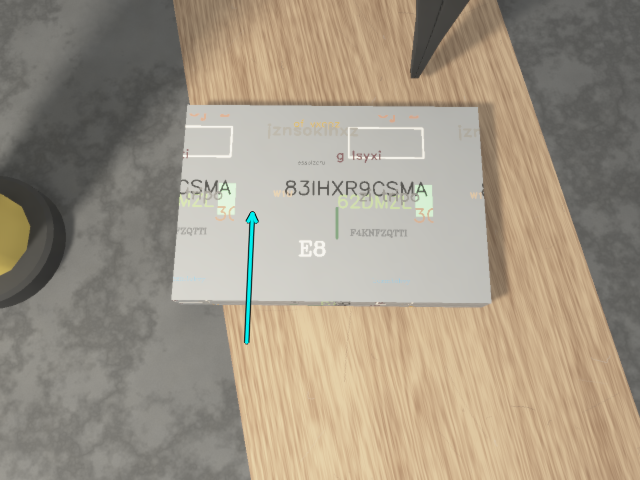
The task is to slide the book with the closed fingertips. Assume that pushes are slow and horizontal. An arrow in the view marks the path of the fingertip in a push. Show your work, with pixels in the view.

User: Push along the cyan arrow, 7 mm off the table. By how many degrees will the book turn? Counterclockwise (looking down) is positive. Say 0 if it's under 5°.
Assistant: Center of mass: [331, 204]
Path: [246, 342] to [252, 213]
Looking along the push, its line passes 55 mm left of the center of mass.
Pushing on the left turns it clockwise.
Answer: -24
